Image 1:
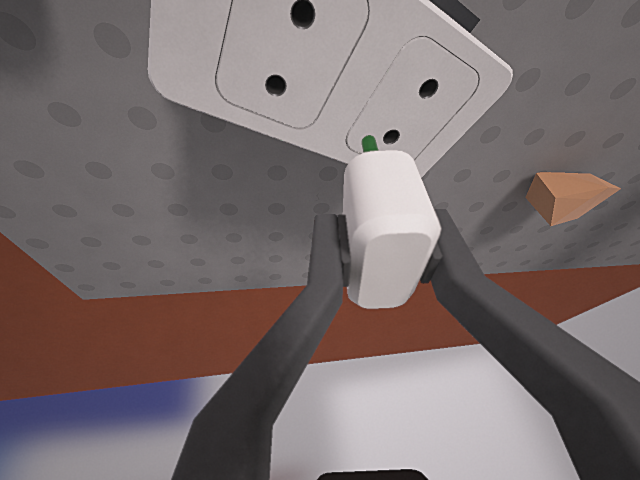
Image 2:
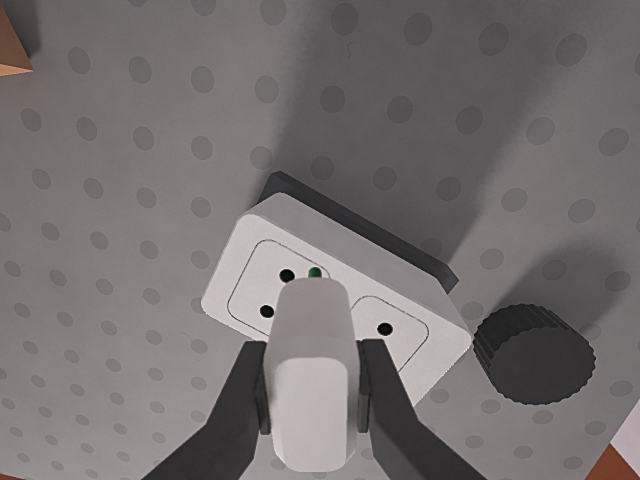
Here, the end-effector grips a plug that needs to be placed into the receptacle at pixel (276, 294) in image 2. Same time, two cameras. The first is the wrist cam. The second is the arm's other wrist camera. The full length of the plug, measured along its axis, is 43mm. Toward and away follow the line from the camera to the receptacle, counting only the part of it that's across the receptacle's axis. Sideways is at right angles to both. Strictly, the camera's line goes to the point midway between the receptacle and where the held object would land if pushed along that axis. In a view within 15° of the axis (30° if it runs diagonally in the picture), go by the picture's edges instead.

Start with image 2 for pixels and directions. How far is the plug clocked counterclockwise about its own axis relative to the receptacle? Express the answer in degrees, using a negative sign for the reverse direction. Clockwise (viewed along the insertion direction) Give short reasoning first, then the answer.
Across its leading end, its midline runs from [309, 296] to [322, 296]
Matched to the receptacle, that would run from [310, 294] to [321, 299]
So it's rolled about 30° counterclockwise
So: 30
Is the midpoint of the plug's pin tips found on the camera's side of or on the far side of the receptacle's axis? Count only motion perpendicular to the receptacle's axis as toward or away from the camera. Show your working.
Image 2: leading end at [315, 296], receptacle at [276, 294]
Image 1: leading end at [365, 166], receptacle at [408, 114]
Let g be the gap along the axis, d the offset away from image 2's camera, and s the offset to the right in image 2
s ≈ 13.8 mm
In image 2 it looks -5.0 mm out along the axis: 0.54 g + 0.83 d - 0.09 s = -5.0
In image 1 it looks 5.5 mm out along the axis: 0.62 g - 0.41 d - 0.67 s = 5.5
Solving: g = 14.5 mm, d = -14.0 mm
So: camera's side
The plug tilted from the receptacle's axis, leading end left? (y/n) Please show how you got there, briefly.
Leading end at [315, 296]
30 mm back along its center line: [314, 367]
If it were straight, that would be at [300, 360]
The difference has a component of 15.8 px right
At about 4.16 px/mm, that's 15.8 / 4.16 = 3.8 mm
Its rear end leans asin(3.8 / 30) = 7° that way, so its leading end points left
So: yes
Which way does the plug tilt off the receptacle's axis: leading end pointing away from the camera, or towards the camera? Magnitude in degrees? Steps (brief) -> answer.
If it were straight, the plug would be seen about 31° from end-on
It's seen about 33° from end-on
Its rear end leans 33 - 31 = 2° away from the camera, so its leading end points towards the camera
So: towards, 2°
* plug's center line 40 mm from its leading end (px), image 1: [386, 265]
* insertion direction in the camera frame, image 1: [-0.14, -0.80, 0.59]
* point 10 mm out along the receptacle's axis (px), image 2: [269, 307]
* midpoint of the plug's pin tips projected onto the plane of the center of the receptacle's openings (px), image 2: [320, 277]
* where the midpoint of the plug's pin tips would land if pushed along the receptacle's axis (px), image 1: [356, 140]
